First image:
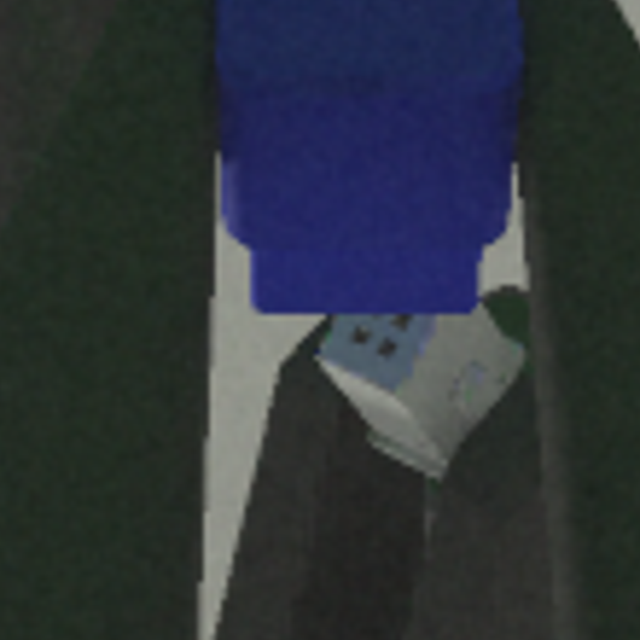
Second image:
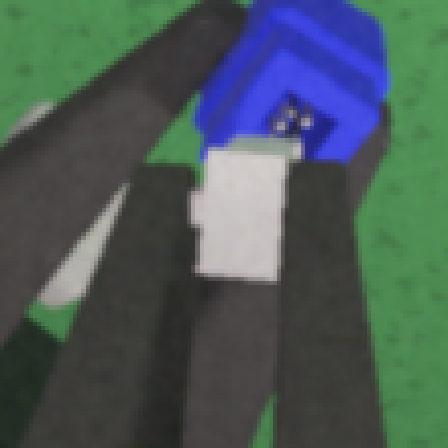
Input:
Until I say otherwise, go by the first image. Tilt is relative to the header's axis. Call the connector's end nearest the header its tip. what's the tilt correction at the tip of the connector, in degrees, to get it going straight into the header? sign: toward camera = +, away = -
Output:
-15°
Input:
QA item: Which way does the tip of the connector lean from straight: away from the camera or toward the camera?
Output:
The tip leans 15° toward the camera.
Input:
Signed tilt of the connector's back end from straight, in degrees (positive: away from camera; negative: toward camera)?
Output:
+15°
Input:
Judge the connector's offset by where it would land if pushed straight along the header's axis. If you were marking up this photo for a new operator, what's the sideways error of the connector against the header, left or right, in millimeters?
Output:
Right, 2 mm
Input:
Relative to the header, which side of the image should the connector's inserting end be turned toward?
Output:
Right
